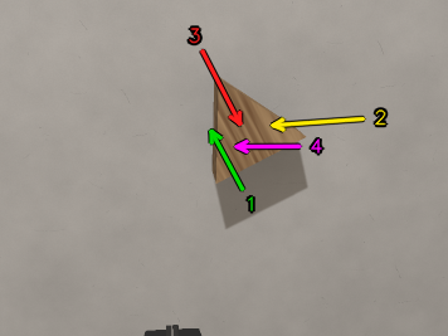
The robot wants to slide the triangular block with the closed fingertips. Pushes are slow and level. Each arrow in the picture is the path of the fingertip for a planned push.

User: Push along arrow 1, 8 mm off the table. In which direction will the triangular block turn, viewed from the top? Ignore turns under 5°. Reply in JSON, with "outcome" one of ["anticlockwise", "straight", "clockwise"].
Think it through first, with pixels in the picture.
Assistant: The push goes from [242, 189] to [211, 131].
In the picture, it goes mostly up.
The center of mass is at [243, 129].
The push's line passes left of the center of mass.
Pushing up, left of the center of mass, turns it clockwise.
Answer: {"outcome": "clockwise"}
